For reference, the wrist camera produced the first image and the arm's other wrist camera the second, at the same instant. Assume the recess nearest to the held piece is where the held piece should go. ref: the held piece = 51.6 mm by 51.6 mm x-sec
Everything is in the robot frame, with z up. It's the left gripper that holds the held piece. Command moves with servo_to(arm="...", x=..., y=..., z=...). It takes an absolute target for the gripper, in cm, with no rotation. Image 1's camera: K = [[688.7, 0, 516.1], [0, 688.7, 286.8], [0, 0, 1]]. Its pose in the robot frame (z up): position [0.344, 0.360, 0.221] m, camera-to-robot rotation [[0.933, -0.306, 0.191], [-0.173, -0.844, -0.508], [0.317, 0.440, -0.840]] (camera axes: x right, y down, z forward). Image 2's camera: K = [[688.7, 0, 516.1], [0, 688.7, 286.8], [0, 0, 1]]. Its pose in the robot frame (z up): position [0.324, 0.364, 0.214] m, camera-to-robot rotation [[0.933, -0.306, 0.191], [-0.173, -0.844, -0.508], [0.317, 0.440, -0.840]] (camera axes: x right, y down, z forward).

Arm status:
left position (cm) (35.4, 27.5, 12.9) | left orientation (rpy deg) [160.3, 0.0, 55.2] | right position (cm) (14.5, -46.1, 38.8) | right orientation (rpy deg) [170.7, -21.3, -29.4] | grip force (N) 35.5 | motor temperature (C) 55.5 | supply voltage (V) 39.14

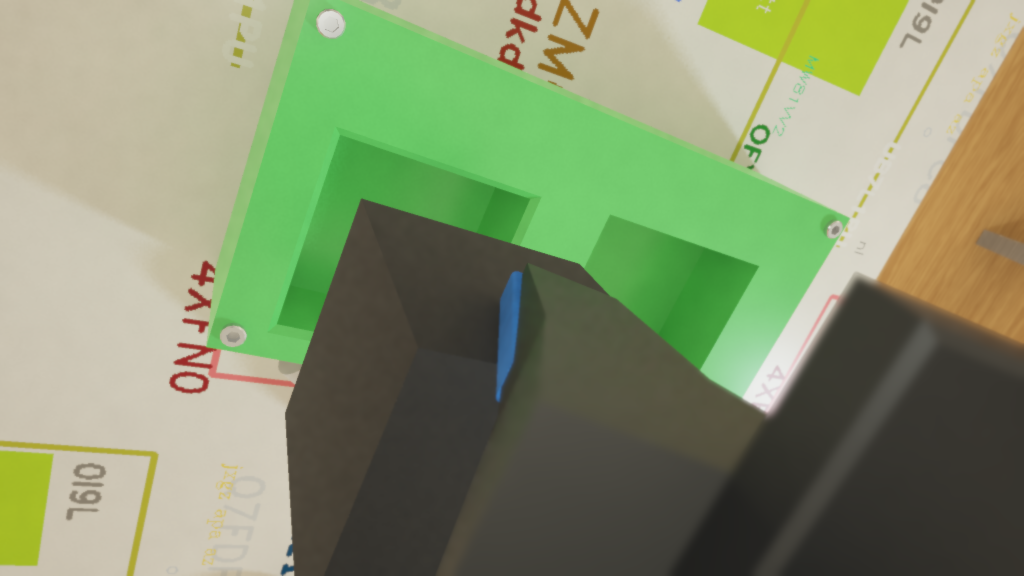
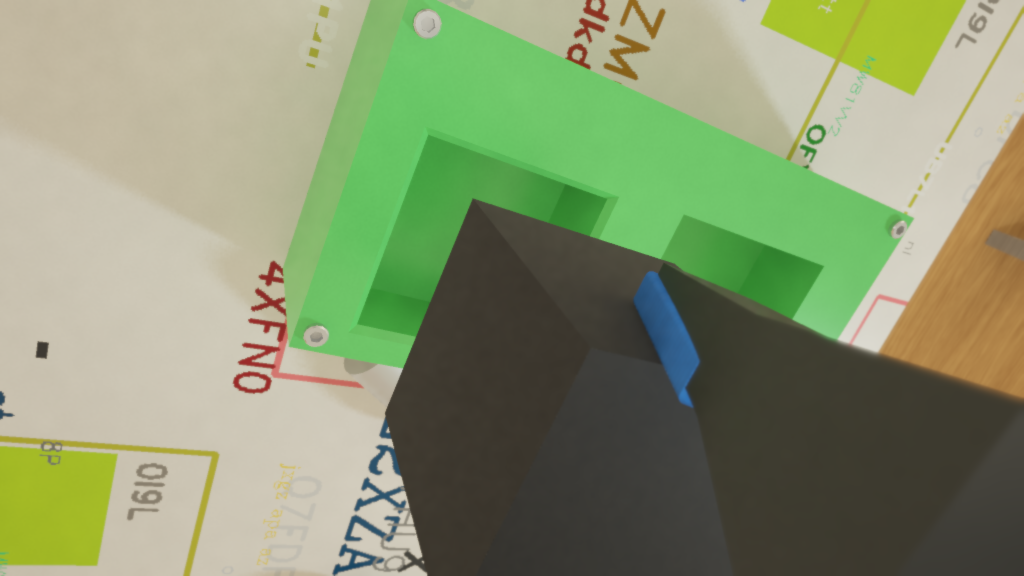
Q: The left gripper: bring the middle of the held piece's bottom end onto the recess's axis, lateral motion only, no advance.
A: servo_to(arm="left", x=35.5, y=27.4, z=12.9)
